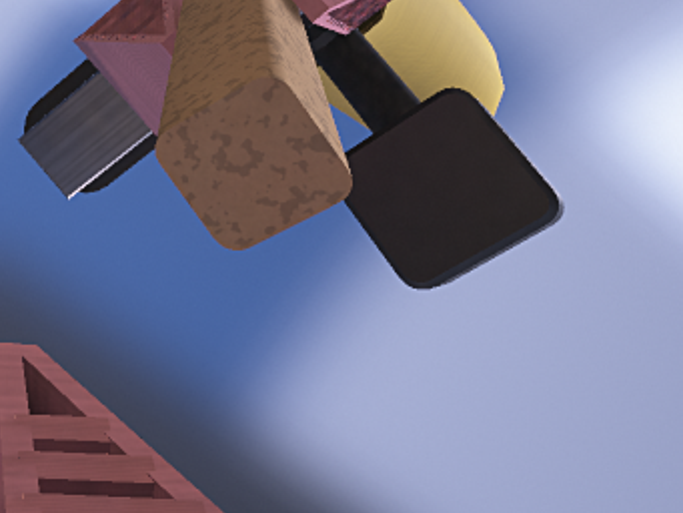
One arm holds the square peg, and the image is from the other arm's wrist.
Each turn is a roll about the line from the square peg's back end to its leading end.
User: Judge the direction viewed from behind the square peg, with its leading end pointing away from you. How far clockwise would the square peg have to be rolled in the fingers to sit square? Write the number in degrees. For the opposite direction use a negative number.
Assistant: 8
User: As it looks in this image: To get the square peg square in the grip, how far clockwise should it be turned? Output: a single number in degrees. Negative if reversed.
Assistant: -8
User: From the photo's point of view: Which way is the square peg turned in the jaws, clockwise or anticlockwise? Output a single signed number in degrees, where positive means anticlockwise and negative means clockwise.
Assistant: -8
